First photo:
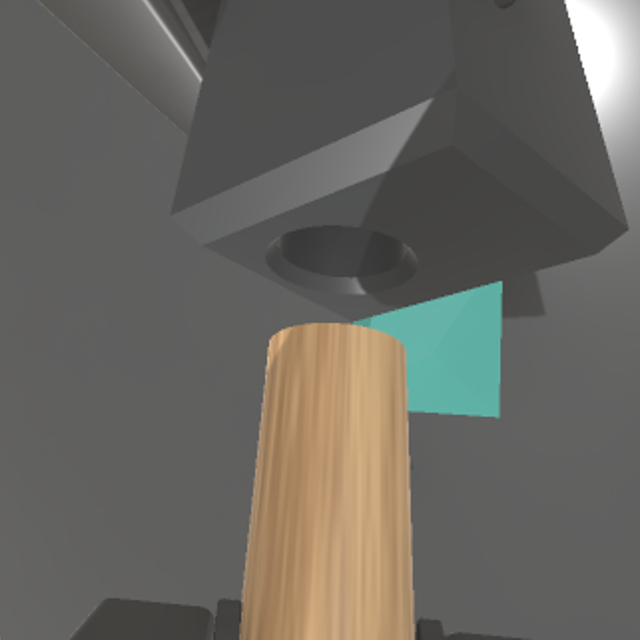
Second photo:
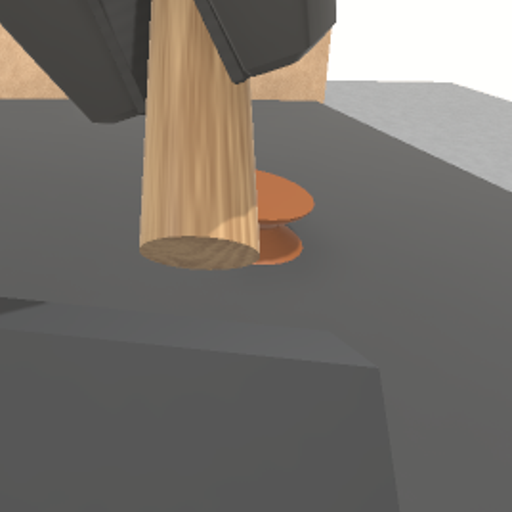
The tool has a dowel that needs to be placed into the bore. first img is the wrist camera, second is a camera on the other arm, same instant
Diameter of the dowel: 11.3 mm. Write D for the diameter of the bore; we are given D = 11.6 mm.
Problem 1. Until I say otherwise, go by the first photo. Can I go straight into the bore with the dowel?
Yes. It's lined up and straight, so slide it straight in.
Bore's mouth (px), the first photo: (341,262)
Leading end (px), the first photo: (337,349)
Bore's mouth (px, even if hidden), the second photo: (199,339)
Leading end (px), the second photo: (199,254)
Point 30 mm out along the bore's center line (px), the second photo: (198,44)
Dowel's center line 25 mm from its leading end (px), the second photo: (198,28)
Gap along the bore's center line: 7.1 mm
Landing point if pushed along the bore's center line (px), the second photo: (199,339)
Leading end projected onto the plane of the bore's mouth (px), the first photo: (340,262)
